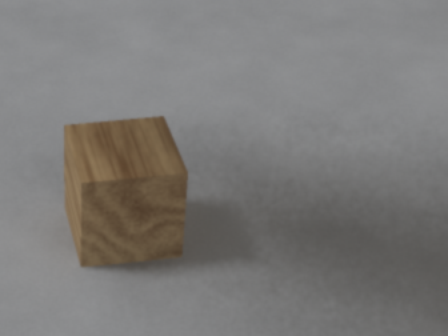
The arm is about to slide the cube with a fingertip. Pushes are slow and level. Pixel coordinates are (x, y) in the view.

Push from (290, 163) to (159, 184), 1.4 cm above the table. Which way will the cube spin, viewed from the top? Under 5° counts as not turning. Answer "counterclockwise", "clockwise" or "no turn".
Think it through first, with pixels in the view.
In the view, it goes mostly left.
The center of mass is at (122, 190).
The push's line passes through the center of mass.
Pushing left, through the center of mass, slides it with almost no turn.
Answer: no turn
